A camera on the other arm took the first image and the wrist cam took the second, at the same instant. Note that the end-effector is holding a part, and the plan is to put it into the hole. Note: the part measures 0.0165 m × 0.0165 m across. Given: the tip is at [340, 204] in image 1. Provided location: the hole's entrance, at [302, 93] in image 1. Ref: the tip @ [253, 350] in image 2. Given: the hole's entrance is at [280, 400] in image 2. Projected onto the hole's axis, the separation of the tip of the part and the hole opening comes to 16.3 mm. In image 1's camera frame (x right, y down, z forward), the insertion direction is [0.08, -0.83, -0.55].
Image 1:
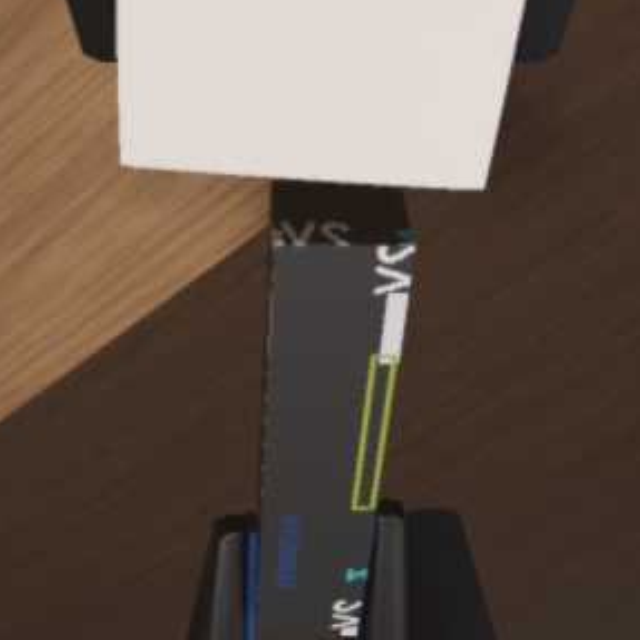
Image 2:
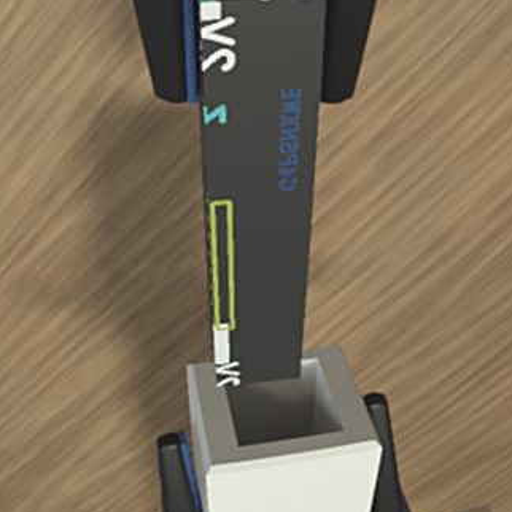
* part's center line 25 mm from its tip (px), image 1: [326, 355]
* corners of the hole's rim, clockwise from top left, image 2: [221, 371], [317, 358], [343, 430], [238, 447]
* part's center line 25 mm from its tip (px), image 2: [254, 265]
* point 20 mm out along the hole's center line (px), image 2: [282, 335]
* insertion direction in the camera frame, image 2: [0.00, 0.88, 0.47]
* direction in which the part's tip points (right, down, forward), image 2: [-0.01, 0.82, 0.57]
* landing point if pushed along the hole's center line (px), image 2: [253, 403]
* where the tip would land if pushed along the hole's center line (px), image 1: [353, 95]

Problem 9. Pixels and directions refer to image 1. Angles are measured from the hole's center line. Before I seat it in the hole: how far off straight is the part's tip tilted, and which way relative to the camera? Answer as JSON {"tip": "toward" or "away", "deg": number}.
{"tip": "away", "deg": 6}

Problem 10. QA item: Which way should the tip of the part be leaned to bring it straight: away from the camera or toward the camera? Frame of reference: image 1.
The tip should be leaned 6° toward the camera.

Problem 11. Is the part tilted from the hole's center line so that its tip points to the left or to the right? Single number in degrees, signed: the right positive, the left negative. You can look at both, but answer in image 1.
-2

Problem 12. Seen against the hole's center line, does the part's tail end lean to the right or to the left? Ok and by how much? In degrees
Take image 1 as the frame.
2 degrees right

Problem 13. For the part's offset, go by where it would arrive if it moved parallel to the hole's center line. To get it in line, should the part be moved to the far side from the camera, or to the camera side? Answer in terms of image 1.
To the camera side, 0.7 mm.

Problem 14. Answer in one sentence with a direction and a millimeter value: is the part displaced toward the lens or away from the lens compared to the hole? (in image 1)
It is displaced 0.7 mm away from the lens.

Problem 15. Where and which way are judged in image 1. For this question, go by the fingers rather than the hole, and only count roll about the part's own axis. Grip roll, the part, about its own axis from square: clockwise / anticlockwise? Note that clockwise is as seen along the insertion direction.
anticlockwise
